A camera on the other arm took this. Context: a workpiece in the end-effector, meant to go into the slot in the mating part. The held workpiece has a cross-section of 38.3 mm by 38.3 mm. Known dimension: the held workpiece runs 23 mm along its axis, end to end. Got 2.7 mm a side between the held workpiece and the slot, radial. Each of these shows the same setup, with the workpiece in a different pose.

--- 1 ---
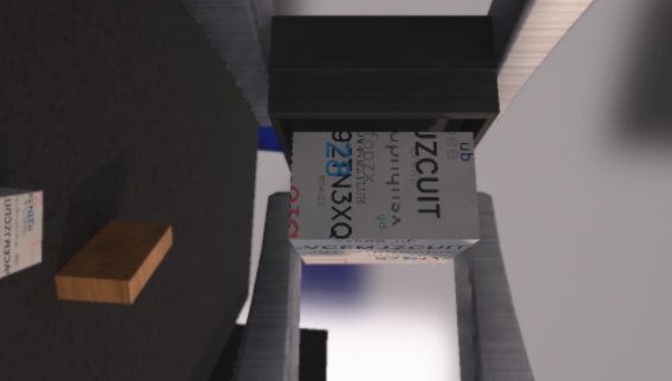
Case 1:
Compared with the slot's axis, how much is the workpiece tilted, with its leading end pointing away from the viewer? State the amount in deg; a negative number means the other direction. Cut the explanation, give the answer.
0
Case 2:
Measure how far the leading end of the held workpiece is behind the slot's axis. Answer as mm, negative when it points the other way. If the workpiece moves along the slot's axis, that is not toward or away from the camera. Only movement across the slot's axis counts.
0
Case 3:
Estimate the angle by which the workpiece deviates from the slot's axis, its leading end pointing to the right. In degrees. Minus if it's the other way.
0
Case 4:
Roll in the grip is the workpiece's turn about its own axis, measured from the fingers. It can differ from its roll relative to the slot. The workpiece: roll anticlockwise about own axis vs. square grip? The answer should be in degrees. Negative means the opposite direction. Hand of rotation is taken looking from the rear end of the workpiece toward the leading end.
0
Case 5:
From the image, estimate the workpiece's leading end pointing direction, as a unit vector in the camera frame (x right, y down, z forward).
[0.00, -0.97, 0.26]

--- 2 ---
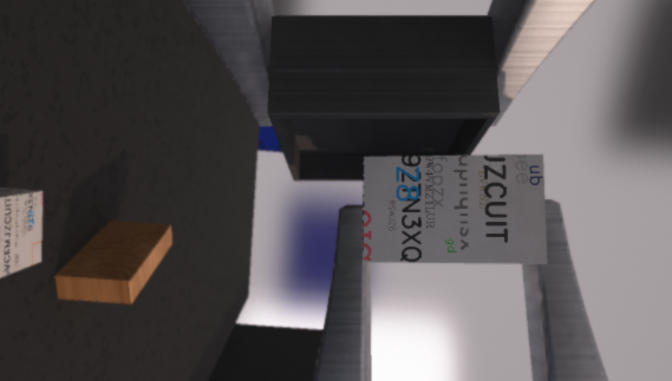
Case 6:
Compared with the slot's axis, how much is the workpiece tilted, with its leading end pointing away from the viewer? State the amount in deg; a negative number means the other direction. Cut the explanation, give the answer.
-8
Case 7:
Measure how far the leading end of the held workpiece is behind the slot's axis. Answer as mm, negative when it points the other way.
5
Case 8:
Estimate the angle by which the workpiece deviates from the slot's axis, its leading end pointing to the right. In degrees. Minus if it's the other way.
2
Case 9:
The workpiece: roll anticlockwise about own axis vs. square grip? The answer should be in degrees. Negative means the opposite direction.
0
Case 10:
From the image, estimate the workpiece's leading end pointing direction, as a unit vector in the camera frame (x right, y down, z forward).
[0.01, -0.99, 0.12]

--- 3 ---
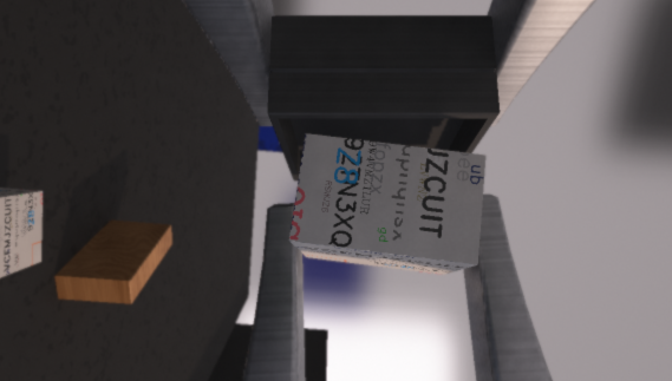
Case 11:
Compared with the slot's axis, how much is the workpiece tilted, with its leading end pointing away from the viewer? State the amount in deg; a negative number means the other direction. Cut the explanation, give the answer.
-3
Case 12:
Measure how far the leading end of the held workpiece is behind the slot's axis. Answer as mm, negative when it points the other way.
0
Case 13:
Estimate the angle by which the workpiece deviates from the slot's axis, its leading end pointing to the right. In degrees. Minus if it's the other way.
7
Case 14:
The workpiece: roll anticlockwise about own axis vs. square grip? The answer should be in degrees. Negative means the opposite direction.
0
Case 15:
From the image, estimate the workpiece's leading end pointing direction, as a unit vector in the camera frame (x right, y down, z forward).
[0.13, -0.97, 0.20]

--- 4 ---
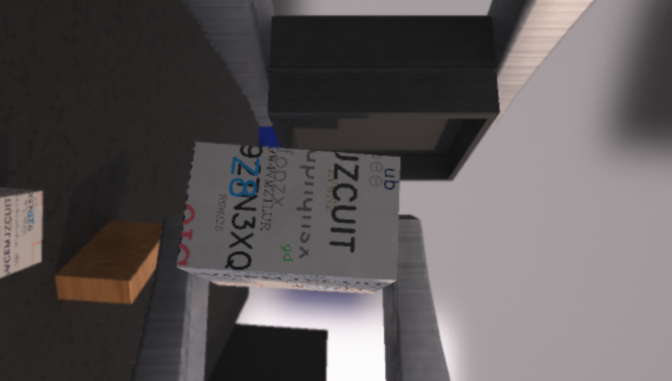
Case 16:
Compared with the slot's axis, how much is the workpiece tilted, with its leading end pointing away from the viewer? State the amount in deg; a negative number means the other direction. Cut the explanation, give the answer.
0
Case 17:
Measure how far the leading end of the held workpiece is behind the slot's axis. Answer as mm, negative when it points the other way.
-11
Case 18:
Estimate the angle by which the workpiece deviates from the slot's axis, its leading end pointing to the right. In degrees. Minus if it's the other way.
3
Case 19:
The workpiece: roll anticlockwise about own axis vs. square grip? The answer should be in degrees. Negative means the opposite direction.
0
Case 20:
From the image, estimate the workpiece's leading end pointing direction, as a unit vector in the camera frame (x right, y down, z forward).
[0.05, -0.97, 0.25]

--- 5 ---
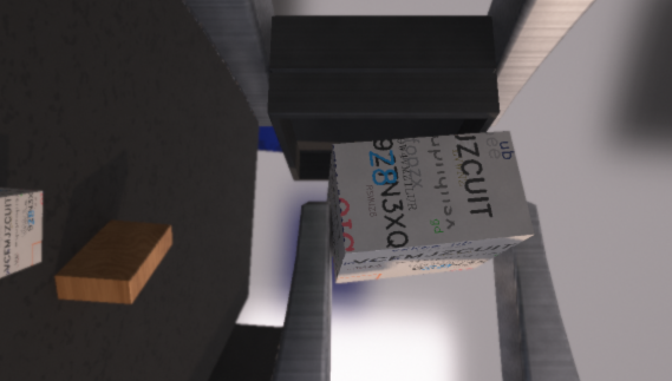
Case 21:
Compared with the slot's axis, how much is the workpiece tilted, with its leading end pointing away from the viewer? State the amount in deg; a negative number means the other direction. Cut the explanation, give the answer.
2
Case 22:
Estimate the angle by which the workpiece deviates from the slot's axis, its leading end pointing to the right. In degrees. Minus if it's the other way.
-7
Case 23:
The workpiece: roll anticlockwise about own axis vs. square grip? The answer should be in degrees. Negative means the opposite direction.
-5
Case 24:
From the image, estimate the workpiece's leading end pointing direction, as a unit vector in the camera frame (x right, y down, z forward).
[-0.12, -0.94, 0.31]

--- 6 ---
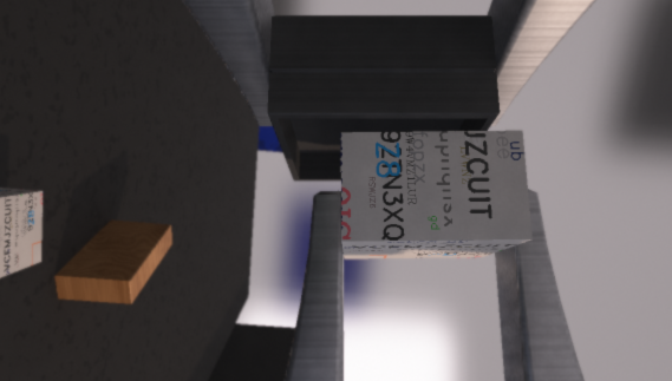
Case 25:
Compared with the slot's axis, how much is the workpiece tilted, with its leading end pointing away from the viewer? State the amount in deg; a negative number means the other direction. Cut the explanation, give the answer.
-3
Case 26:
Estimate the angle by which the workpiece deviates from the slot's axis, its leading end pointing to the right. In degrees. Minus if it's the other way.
0
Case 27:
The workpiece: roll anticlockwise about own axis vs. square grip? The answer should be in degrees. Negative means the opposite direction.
0
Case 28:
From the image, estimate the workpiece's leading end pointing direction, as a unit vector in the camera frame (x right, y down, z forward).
[-0.01, -0.98, 0.21]

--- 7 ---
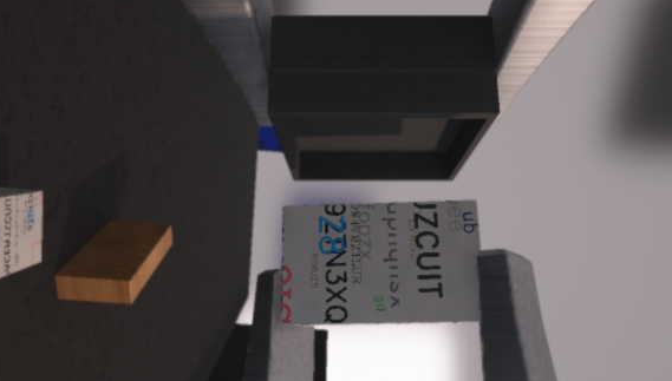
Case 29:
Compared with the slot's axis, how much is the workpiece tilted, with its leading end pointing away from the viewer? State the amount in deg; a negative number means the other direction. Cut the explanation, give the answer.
0
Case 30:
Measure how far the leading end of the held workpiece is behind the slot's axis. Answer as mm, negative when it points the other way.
-3
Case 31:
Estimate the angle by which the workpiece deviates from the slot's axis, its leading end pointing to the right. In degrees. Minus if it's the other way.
-1
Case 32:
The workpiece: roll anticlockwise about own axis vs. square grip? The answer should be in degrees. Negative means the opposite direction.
-31
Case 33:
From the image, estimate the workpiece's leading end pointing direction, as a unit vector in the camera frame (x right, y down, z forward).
[-0.02, -0.97, 0.26]

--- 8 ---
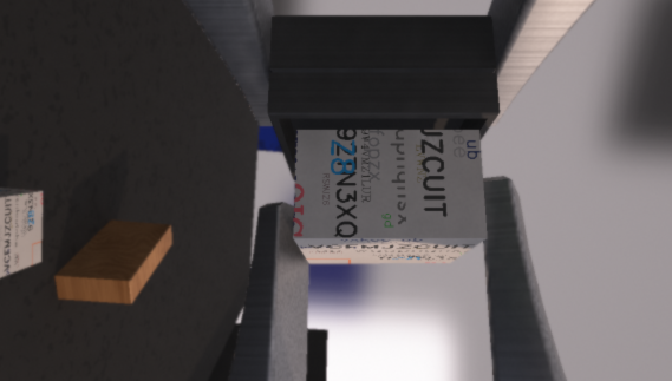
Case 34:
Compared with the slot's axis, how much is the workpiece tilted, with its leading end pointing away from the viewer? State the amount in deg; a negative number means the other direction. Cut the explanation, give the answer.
0
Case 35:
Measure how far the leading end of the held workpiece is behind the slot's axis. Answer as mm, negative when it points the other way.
-1
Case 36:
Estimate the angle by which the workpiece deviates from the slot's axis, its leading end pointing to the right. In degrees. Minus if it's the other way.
0
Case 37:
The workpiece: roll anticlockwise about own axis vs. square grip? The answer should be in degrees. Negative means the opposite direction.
-24
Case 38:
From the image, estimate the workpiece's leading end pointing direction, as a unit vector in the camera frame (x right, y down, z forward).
[0.00, -0.97, 0.26]
